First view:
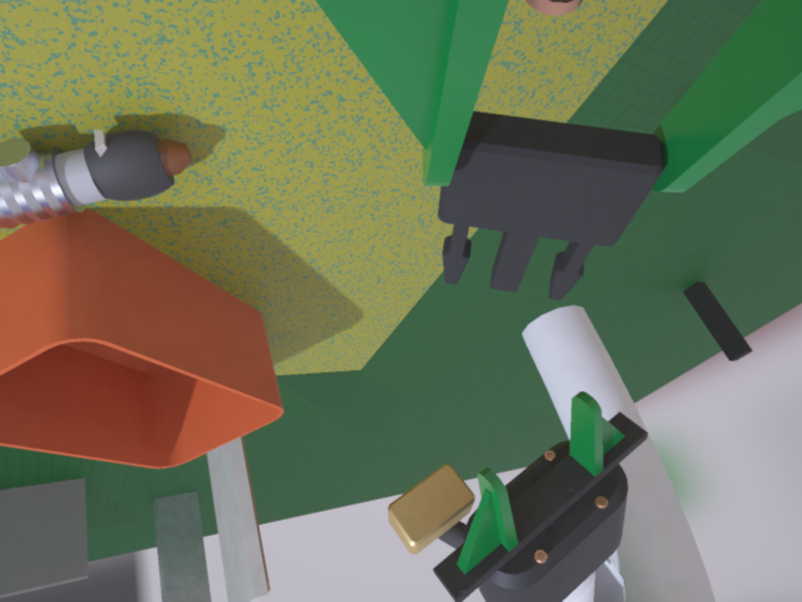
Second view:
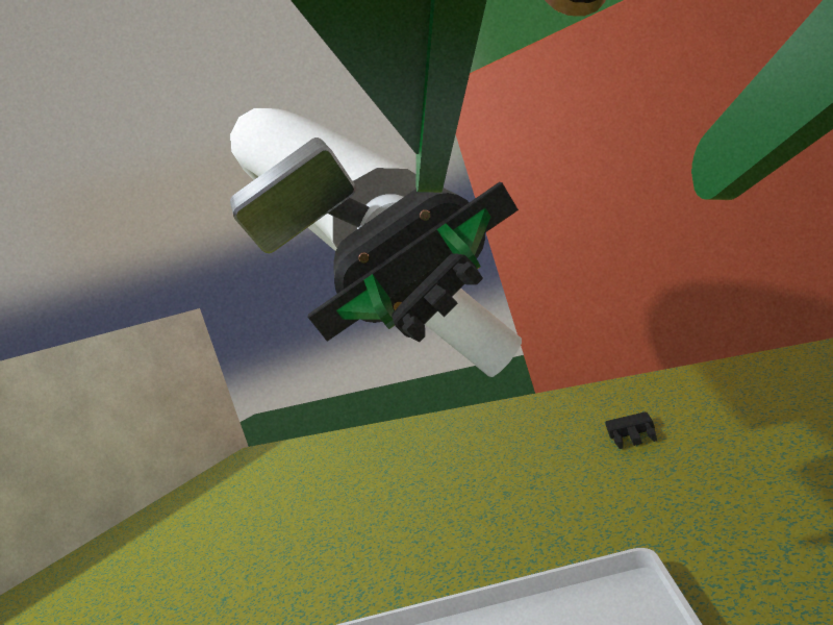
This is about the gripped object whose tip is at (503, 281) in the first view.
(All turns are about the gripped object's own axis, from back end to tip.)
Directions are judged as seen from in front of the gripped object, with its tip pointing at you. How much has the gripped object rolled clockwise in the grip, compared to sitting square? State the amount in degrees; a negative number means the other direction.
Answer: -10.4

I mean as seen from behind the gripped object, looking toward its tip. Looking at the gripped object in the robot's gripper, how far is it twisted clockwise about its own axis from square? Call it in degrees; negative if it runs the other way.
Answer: 10.4

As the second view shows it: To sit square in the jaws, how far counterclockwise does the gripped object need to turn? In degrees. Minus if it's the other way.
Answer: -10.4
